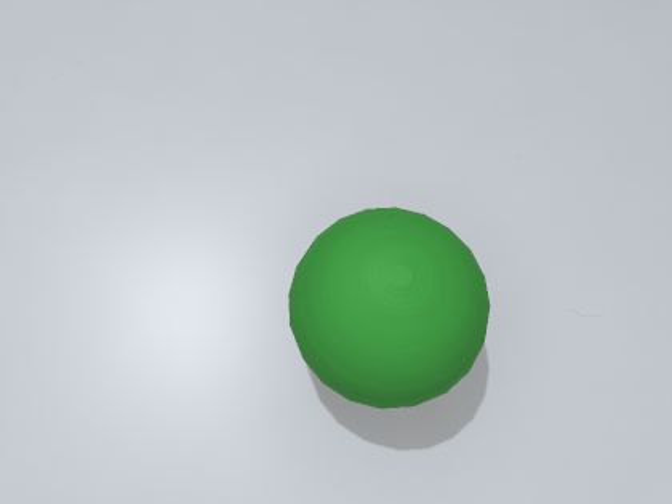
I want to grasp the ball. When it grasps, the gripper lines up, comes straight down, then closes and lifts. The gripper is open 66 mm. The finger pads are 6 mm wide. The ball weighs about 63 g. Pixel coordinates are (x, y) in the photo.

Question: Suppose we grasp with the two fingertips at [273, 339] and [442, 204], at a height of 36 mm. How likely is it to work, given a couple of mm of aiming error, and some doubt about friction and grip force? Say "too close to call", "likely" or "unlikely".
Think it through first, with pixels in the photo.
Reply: Way in: clear.
The fingers overlap it by 21 mm from their tips.
Width at the pads: 52 mm
Once gripped, the pads press on it about 20° from head-on.
Weight: about 63 g
Center of mass: [387, 306], 12 mm horizontally from the middle of where it's gripped
The pads can hold that.
Answer: likely
